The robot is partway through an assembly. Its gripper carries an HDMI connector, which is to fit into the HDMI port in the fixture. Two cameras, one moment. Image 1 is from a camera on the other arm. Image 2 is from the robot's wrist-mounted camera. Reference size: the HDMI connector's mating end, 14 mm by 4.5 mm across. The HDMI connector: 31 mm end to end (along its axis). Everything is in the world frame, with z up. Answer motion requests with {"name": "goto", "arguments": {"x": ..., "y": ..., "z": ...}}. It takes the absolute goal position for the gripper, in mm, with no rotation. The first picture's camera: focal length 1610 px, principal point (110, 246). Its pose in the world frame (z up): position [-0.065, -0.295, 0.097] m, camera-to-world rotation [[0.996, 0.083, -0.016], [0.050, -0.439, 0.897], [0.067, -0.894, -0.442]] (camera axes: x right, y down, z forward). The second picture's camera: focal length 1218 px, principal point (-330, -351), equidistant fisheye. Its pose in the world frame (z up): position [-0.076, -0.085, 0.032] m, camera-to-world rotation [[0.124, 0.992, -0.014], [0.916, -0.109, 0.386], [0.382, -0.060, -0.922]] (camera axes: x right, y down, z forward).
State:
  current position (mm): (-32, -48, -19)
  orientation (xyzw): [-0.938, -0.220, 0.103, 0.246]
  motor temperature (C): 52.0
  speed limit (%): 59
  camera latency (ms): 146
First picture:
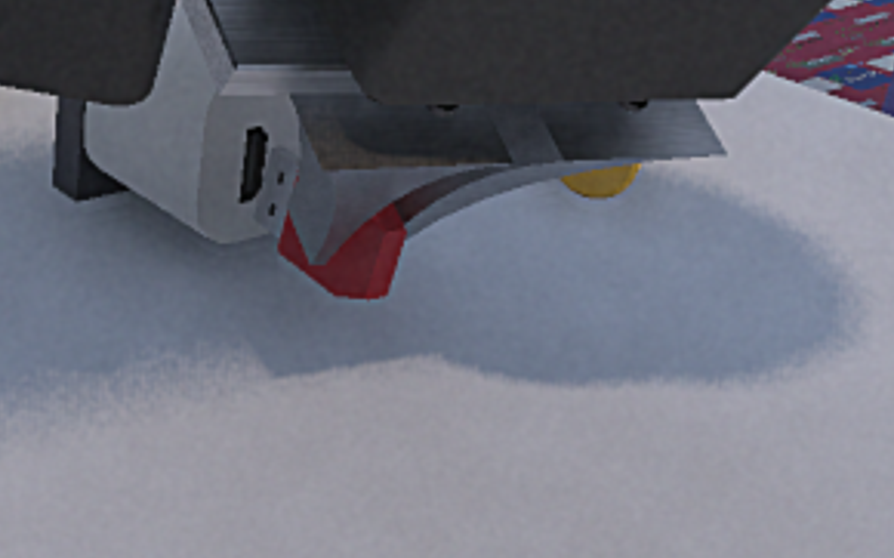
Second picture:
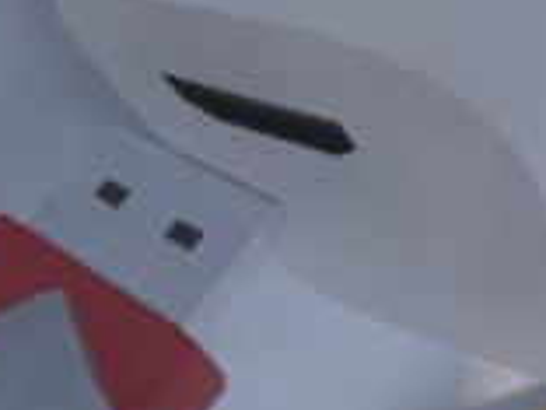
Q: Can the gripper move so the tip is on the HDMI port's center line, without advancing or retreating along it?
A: {"name": "goto", "arguments": {"x": -33, "y": -48, "z": -17}}
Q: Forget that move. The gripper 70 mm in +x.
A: {"name": "goto", "arguments": {"x": 38, "y": -48, "z": -19}}
